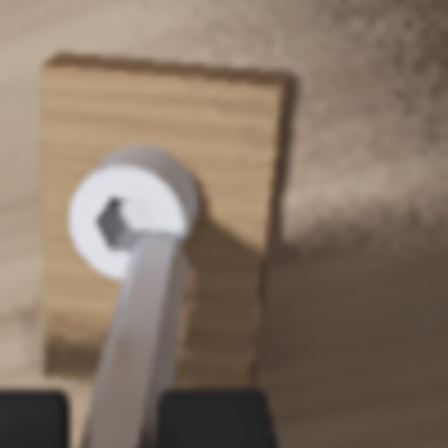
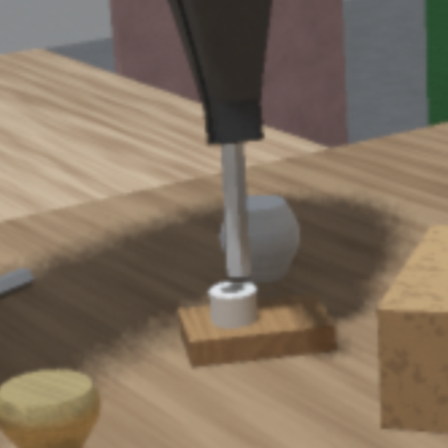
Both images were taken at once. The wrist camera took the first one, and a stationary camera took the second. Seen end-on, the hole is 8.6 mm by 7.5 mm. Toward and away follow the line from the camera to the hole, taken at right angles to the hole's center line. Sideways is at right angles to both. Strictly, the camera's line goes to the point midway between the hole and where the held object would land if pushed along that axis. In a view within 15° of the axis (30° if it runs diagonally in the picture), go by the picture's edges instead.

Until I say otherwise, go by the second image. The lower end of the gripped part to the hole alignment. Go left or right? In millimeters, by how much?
Left, 2.4 mm

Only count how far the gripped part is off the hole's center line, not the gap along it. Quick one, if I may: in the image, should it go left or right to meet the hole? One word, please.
left

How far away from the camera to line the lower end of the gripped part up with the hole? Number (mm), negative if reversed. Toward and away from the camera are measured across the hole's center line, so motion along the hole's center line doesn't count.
-5.2

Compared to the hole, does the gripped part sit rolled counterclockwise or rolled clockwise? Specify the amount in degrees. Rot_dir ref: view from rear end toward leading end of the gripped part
Counterclockwise, 2 degrees

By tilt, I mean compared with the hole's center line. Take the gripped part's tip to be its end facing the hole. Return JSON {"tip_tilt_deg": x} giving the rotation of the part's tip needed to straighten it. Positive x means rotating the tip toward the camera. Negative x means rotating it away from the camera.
{"tip_tilt_deg": -7}

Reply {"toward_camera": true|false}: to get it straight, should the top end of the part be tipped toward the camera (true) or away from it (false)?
{"toward_camera": true}
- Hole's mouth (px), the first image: x=125, y=225
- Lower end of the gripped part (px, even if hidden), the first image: x=158, y=260
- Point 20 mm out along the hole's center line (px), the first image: x=84, y=288
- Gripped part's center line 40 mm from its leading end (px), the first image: x=123, y=434
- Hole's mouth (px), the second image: x=232, y=289
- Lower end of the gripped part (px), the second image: x=239, y=275
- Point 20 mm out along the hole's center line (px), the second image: x=228, y=227
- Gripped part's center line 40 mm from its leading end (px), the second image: x=232, y=148
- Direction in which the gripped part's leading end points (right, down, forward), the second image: [0.07, 0.97, 0.23]
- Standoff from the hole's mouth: 2.5 mm
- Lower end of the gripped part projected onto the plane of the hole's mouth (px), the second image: x=239, y=283
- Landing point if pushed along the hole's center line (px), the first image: x=162, y=252
